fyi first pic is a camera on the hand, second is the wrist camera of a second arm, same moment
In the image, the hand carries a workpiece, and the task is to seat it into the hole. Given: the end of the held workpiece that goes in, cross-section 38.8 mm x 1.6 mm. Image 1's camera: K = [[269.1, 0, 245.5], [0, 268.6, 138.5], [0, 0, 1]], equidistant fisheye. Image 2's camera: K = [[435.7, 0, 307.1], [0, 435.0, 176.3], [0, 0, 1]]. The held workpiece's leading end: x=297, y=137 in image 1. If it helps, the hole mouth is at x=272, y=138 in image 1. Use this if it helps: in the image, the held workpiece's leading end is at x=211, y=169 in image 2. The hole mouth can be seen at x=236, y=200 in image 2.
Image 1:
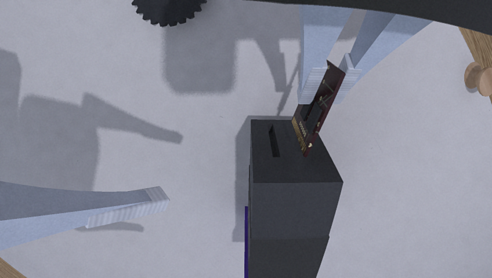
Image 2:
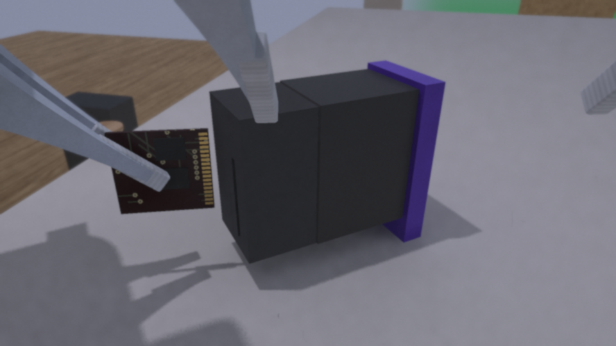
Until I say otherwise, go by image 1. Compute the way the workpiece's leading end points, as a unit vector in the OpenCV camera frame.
[-0.31, 0.84, 0.45]
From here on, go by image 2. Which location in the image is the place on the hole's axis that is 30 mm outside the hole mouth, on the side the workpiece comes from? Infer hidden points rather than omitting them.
x=166, y=217
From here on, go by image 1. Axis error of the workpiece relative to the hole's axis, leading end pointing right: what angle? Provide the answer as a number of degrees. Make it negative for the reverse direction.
-17
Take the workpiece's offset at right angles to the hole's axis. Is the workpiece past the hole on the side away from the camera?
No
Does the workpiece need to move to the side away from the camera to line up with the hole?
Yes
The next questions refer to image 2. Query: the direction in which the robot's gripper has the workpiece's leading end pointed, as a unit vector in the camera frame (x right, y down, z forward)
[0.98, -0.06, 0.17]
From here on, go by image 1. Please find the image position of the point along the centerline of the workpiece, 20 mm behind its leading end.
x=313, y=102
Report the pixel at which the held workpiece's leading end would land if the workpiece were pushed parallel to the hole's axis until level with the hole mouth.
x=296, y=148
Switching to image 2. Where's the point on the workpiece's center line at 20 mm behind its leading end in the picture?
x=164, y=172
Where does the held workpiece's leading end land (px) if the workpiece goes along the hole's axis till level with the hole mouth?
x=226, y=166
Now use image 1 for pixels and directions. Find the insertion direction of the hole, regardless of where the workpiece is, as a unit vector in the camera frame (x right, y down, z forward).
[-0.01, 0.89, 0.45]
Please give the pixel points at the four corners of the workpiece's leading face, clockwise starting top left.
x=291, y=121, x=293, y=121, x=306, y=157, x=303, y=156
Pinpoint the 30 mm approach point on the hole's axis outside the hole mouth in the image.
x=276, y=85
